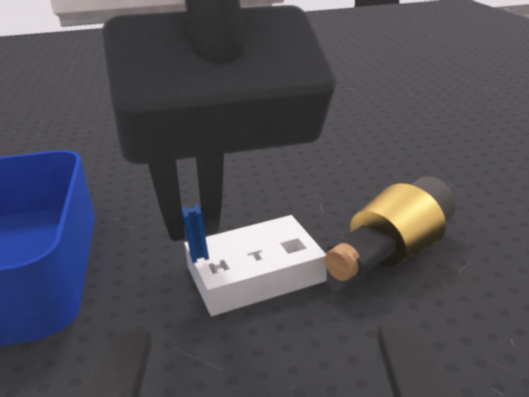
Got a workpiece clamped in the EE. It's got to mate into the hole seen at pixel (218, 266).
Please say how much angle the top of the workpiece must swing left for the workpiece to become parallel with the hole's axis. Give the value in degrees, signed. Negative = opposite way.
-2
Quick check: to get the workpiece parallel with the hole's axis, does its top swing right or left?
right
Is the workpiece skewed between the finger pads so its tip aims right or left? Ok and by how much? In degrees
3 deg right
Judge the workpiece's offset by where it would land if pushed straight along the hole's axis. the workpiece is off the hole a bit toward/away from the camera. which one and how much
away, 3 mm
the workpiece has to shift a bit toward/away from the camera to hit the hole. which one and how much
toward, 3 mm
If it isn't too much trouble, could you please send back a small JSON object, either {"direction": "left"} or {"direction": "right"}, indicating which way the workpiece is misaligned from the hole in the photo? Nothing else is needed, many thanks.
{"direction": "left"}
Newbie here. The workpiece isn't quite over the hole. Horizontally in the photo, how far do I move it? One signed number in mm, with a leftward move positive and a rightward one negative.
-9 mm
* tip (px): (199, 257)
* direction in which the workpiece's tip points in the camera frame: [0.08, 0.86, 0.51]
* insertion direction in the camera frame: [0.05, 0.86, 0.50]
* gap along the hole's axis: 5 mm
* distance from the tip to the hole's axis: 10 mm
